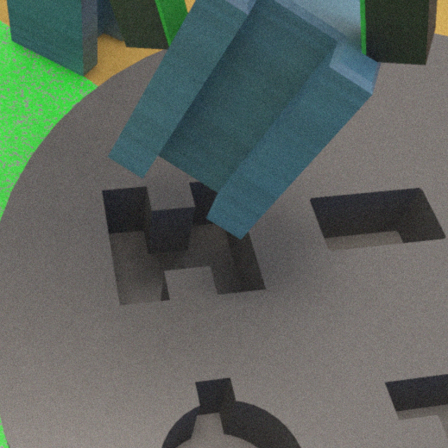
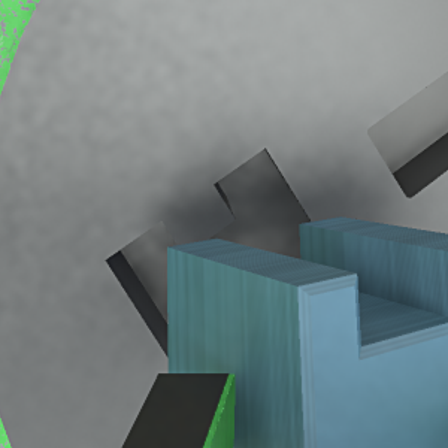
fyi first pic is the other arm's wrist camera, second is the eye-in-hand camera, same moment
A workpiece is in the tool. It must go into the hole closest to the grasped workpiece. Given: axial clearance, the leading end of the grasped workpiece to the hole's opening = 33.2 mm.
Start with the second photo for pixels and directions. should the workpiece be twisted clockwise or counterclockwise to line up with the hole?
counterclockwise
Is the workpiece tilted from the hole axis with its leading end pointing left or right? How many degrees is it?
left, 20 degrees
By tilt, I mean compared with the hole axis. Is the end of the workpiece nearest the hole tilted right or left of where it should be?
left
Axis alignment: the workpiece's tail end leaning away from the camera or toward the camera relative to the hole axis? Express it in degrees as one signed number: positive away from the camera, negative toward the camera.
-1
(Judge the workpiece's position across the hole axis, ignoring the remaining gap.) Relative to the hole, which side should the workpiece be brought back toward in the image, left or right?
Left
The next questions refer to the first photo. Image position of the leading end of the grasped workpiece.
[196, 156]
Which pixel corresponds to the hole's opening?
[180, 237]
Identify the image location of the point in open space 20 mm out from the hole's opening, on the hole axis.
[186, 191]
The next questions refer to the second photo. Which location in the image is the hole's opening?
[235, 277]
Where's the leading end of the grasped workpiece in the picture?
[259, 333]
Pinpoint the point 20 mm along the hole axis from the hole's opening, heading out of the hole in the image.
[246, 311]
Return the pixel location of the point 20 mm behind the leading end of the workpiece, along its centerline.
[313, 355]
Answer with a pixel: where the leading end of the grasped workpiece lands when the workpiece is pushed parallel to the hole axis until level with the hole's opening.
[240, 274]
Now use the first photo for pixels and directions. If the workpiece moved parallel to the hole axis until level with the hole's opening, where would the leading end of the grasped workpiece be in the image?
[184, 237]
